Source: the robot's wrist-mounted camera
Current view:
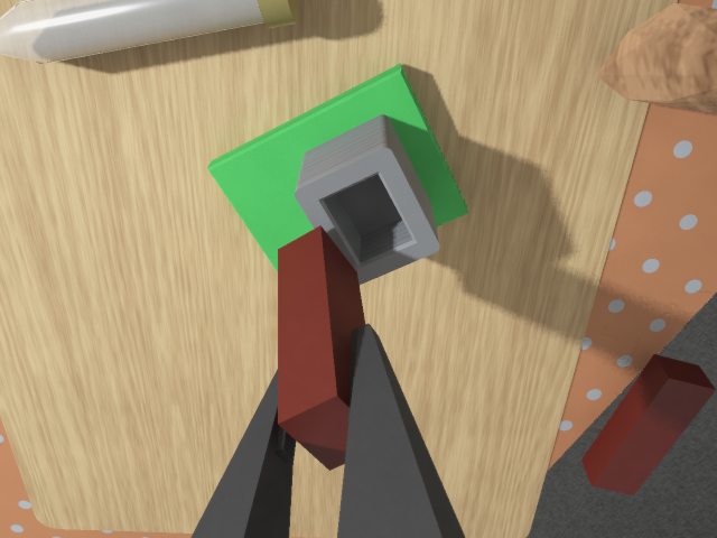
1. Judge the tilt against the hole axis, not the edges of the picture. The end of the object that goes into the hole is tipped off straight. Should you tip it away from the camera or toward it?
away
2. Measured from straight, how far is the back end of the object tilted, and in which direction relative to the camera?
6°, away from the camera
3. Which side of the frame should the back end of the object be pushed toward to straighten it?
Left
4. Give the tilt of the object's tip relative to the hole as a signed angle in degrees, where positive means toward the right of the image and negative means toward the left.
-7°
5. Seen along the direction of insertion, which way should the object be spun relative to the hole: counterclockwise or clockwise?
It should be spun clockwise.
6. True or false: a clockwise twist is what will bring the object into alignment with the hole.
True
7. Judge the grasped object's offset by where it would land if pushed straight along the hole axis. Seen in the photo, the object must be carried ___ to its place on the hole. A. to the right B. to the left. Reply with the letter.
A
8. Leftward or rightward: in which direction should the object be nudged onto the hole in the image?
Rightward
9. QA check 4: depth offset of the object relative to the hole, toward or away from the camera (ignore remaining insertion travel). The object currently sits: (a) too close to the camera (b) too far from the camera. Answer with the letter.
b
